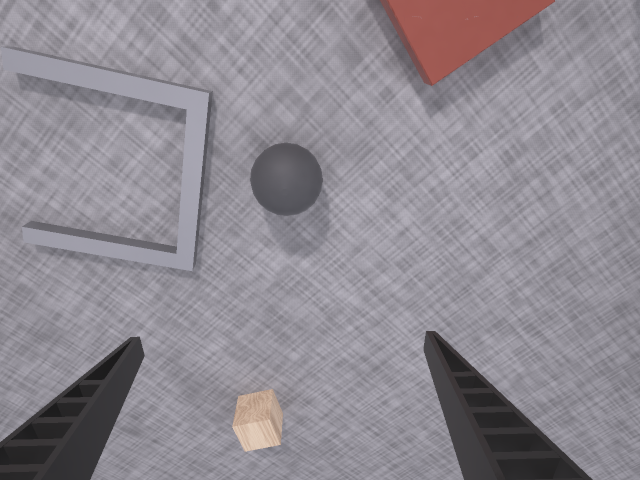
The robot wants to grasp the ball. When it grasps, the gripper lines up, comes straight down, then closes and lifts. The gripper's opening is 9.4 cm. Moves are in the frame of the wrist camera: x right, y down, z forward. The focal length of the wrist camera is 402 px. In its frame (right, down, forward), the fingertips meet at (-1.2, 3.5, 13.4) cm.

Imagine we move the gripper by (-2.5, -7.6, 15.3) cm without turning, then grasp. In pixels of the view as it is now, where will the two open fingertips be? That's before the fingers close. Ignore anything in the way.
(201, 183) and (333, 181)

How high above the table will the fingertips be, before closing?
3.3 cm

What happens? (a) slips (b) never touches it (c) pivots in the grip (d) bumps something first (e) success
e
